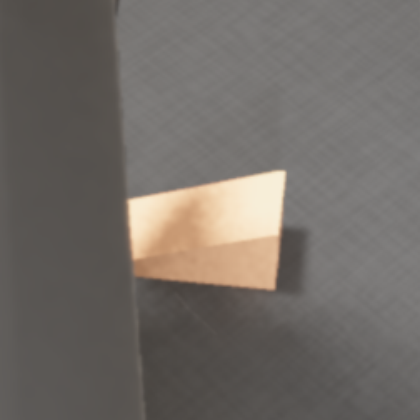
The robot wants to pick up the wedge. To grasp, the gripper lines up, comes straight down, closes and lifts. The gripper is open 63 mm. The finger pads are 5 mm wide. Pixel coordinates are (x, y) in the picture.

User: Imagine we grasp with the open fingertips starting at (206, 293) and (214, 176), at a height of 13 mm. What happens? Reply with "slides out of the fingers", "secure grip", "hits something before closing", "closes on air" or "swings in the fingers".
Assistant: secure grip
